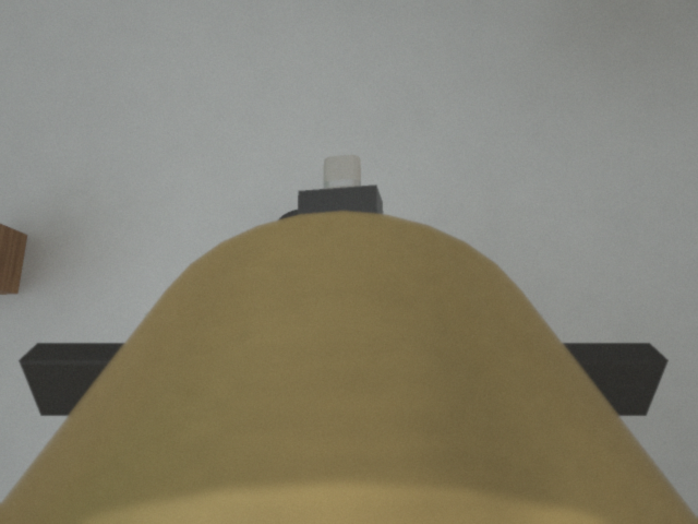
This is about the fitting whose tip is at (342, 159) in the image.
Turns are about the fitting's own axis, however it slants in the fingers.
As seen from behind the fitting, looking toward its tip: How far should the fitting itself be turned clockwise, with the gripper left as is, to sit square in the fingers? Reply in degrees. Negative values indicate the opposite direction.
11.9
